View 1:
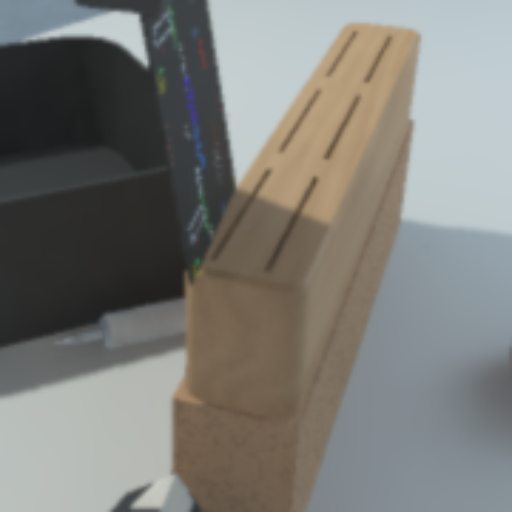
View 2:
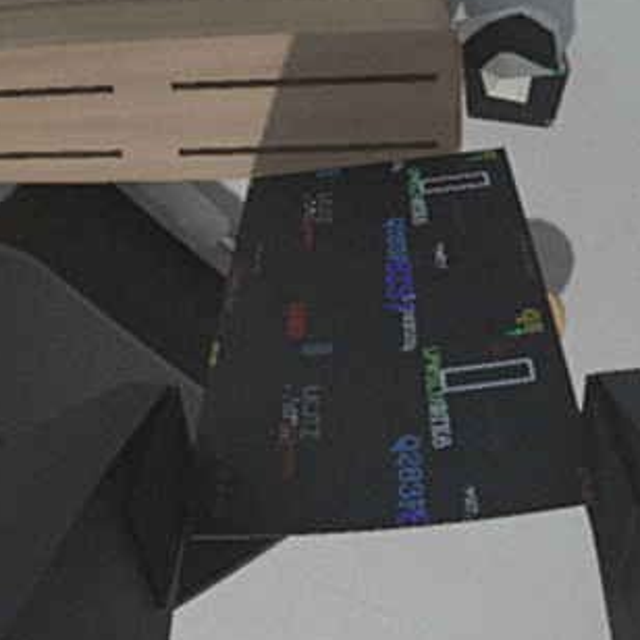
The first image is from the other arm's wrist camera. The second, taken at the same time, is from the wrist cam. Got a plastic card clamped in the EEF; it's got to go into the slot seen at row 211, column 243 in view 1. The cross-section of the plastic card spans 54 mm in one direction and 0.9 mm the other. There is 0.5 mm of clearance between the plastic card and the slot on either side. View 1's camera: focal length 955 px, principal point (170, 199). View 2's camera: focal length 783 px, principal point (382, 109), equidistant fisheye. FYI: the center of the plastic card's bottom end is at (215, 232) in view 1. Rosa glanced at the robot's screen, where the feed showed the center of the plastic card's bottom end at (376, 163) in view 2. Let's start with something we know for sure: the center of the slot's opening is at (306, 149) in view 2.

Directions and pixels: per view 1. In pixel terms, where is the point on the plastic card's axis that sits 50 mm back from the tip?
(185, 56)

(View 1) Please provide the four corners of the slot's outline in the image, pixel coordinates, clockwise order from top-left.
(266, 169), (272, 170), (216, 260), (209, 258)

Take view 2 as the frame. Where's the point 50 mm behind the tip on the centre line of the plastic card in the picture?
(380, 332)

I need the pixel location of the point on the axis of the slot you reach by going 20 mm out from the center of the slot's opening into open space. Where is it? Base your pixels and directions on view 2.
(297, 187)

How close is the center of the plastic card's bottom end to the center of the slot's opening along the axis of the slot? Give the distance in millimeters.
0.5 mm

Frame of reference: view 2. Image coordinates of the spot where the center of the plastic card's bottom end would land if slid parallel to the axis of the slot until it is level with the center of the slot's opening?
(376, 163)

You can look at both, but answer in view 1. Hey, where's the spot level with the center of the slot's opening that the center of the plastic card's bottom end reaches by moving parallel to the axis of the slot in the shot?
(215, 233)

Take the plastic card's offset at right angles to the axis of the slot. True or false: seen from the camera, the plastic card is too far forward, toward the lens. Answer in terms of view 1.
True

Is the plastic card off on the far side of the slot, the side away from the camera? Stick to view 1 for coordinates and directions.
No

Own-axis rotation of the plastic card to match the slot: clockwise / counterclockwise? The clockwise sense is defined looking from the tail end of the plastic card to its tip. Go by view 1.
Clockwise

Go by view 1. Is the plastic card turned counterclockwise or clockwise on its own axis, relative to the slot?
Counterclockwise

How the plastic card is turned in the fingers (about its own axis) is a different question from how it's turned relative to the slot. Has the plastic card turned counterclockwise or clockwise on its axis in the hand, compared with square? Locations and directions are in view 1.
Counterclockwise

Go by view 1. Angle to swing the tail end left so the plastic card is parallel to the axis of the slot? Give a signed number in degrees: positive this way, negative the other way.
-10

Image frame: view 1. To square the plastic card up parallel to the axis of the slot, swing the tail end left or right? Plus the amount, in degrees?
Right, 10°

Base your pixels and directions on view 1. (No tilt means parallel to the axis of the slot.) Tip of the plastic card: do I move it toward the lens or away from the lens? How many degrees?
Away from the lens, 3°

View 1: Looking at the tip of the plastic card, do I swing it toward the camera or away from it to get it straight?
Away
